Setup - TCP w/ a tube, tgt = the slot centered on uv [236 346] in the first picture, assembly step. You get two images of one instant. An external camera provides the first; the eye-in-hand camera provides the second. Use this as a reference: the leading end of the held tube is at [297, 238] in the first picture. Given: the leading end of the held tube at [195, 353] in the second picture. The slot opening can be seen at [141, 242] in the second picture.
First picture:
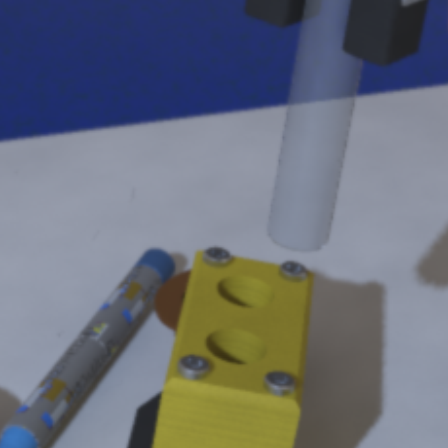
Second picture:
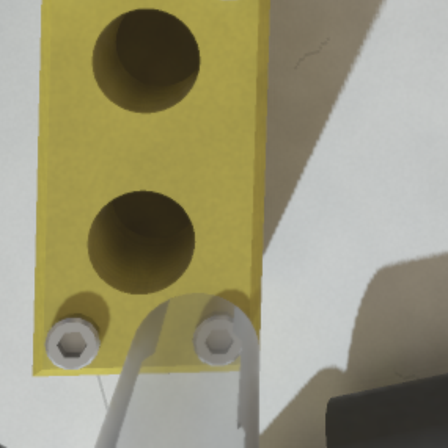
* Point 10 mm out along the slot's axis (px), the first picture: [243, 308]
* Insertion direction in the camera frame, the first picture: [-0.18, 0.87, 0.45]
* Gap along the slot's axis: 31.5 mm
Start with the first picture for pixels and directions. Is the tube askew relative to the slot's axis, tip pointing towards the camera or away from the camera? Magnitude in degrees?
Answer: Towards, 1°
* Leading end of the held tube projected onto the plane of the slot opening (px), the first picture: [271, 360]
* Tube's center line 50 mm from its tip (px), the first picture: [336, 19]
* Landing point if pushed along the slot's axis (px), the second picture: [204, 264]
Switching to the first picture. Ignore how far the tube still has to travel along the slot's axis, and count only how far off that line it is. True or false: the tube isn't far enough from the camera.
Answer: True
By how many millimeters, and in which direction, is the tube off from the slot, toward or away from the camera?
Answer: 2.8 mm toward the camera
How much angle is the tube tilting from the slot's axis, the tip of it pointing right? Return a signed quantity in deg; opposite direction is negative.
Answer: +1
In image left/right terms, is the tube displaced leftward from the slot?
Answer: No
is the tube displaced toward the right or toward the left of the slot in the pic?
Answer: toward the right
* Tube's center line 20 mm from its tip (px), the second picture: [181, 435]
